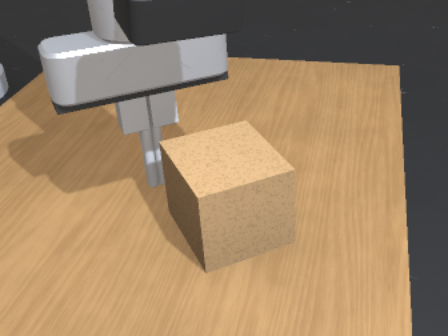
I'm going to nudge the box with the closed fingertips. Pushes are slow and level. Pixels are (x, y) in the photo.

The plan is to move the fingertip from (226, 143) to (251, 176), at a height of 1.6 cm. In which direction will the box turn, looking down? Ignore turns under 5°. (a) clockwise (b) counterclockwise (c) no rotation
a
